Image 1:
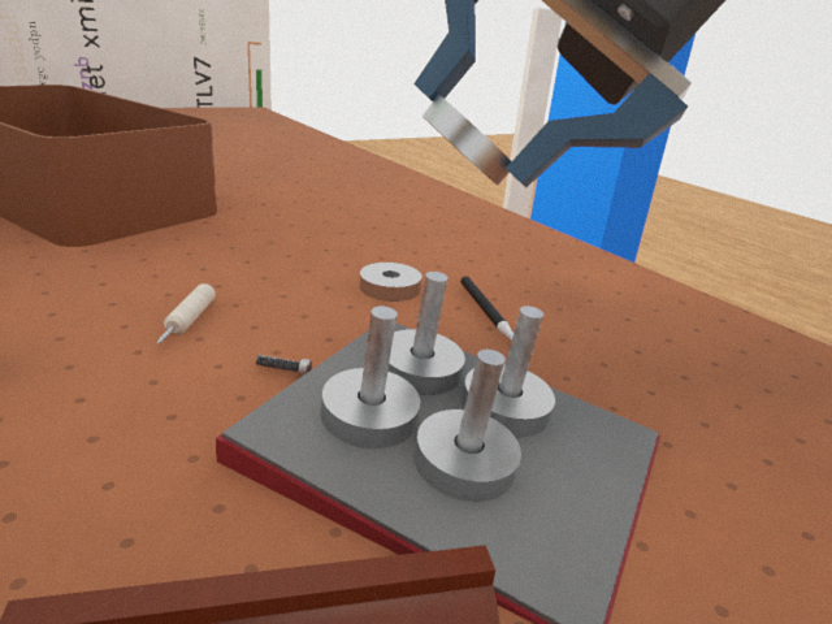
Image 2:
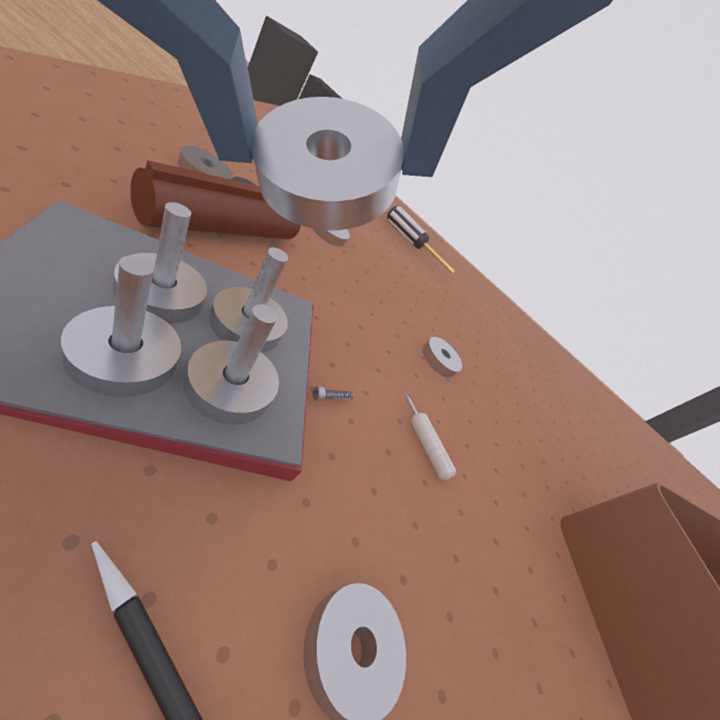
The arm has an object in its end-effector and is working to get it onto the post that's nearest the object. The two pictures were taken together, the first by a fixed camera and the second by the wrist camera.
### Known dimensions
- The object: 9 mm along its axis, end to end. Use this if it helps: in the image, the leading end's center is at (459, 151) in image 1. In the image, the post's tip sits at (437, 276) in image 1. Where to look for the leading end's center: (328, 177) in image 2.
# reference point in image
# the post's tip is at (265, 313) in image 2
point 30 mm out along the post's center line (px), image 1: (450, 205)
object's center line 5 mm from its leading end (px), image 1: (469, 140)
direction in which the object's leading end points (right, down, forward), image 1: [-0.65, 0.71, 0.26]
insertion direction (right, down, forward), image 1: [-0.15, 0.87, 0.47]
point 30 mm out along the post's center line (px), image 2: (298, 243)
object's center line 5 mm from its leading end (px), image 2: (328, 160)
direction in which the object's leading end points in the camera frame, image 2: [-0.08, 0.40, 0.91]
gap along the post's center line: 50.8 mm
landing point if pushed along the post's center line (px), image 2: (265, 311)
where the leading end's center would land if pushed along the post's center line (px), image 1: (435, 277)

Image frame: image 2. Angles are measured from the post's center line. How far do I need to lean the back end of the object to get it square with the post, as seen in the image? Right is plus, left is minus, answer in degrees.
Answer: 20.9°

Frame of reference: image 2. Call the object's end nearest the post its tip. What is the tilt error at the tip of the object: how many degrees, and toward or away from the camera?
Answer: 26.1° away from the camera

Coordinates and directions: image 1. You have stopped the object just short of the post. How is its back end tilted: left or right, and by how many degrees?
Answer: Right, 31.0°

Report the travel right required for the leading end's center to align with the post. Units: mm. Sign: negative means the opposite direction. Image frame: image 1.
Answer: 0.3
